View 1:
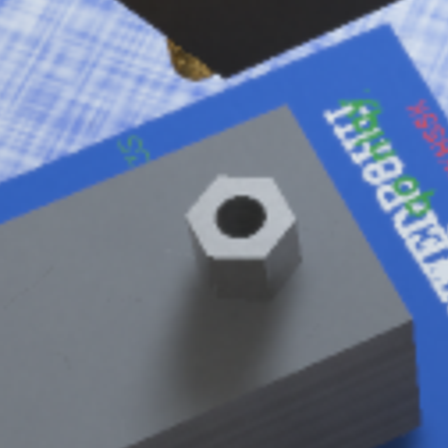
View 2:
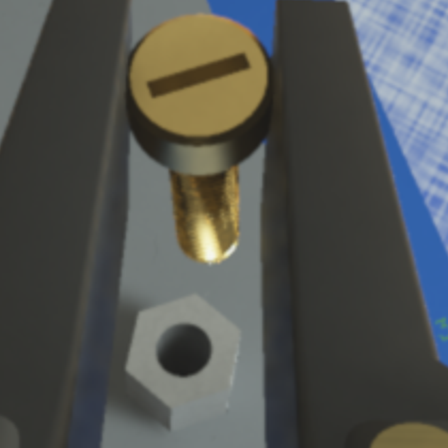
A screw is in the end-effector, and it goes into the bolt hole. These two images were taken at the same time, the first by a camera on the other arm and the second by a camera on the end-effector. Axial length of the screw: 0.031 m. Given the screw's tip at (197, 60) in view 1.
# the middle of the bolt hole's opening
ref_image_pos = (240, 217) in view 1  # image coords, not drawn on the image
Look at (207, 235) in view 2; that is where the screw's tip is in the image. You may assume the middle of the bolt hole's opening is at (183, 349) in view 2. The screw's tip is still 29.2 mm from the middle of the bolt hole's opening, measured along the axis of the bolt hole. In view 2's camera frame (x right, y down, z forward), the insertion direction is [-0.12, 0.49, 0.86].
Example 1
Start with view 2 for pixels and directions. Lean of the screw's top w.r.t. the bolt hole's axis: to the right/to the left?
Left

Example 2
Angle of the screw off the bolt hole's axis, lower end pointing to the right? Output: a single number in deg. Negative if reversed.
2.6

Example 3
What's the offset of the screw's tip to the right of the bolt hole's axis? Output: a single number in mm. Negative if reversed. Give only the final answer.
1.8

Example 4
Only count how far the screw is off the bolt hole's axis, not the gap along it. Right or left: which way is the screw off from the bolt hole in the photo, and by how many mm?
Right, 1.8 mm

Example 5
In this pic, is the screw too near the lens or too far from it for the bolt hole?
Too far

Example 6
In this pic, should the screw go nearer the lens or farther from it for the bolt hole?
Nearer
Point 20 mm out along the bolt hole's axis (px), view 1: (222, 120)
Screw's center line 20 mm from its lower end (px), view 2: (202, 141)
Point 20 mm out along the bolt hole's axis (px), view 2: (186, 286)
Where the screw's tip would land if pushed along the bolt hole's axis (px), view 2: (200, 335)
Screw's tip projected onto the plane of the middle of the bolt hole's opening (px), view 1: (225, 206)
